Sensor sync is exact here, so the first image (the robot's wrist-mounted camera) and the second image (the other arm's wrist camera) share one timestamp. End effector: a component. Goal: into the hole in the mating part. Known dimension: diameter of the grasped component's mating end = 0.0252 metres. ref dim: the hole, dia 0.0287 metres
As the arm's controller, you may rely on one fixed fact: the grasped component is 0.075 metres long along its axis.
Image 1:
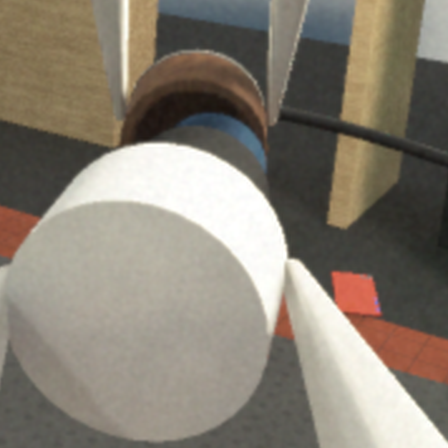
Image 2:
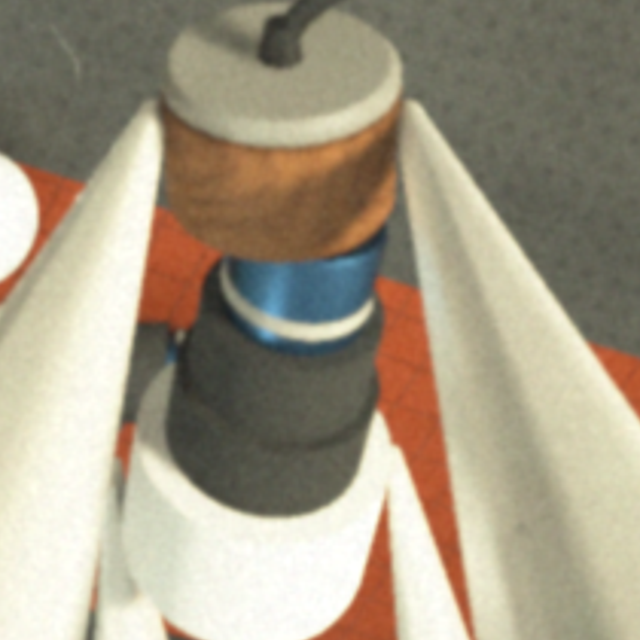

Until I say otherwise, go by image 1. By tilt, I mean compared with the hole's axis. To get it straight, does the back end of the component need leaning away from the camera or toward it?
Away from the camera
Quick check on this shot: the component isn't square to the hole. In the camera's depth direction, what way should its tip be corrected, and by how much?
Toward the camera, 2°
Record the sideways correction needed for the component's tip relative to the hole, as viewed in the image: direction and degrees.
Left, 9°
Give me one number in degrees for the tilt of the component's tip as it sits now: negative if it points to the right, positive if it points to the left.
-9°
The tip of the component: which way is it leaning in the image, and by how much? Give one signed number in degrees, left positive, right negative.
-9°
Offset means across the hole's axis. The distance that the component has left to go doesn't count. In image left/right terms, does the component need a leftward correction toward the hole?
Yes
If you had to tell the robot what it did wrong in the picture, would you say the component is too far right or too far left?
I'd say it's too far right.
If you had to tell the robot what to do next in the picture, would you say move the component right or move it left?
I'd say move it left.
